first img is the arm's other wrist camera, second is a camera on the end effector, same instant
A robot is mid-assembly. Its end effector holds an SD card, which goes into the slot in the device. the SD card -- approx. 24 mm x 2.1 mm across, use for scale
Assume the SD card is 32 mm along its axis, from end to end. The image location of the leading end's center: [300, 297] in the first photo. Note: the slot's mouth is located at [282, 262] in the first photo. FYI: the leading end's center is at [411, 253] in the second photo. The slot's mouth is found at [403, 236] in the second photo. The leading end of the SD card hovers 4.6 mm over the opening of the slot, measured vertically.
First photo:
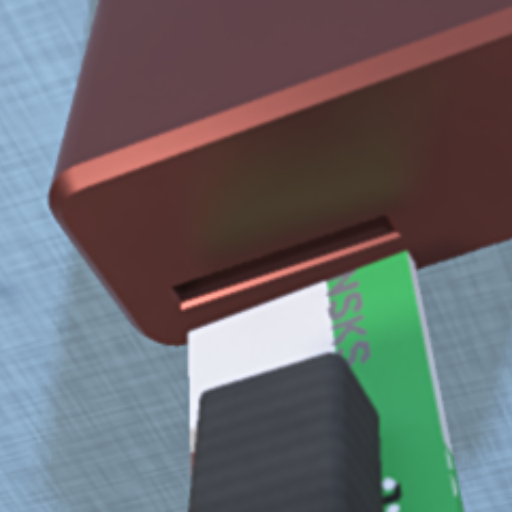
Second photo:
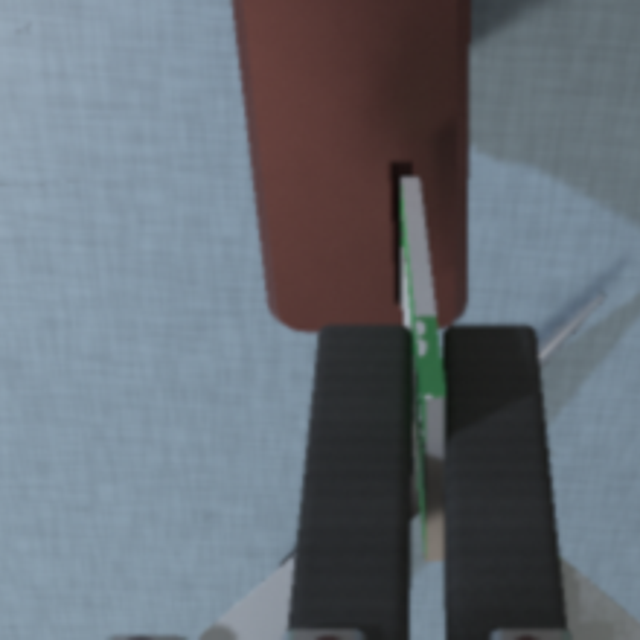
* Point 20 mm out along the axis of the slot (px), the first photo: [276, 421]
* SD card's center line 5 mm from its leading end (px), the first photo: [304, 336]
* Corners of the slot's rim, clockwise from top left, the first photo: [171, 289], [386, 217], [396, 234], [182, 305]
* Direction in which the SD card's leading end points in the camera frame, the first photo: [-0.09, -0.54, 0.84]
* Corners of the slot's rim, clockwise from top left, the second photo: [391, 163], [412, 163], [415, 303], [396, 303]
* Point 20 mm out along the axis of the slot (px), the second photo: [400, 367]
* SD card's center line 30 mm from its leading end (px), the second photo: [432, 465]
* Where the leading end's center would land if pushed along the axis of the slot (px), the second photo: [411, 226]
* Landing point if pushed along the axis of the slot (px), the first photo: [301, 264]
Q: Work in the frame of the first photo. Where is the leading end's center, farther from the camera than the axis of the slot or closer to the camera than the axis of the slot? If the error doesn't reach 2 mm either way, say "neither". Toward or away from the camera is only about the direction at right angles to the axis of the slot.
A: neither
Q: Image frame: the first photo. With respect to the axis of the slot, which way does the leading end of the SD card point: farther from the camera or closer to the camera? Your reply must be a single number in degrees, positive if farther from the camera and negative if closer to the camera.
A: -3
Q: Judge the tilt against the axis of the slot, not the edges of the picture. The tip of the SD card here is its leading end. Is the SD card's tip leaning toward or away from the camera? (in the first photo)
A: It's leaning toward the camera.
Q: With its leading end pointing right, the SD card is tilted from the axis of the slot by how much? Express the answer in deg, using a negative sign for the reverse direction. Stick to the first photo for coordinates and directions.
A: -5
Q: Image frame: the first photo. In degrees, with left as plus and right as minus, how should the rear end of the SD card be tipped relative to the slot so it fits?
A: +5°
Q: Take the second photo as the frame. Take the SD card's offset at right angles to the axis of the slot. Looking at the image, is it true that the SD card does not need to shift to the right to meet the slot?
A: Yes
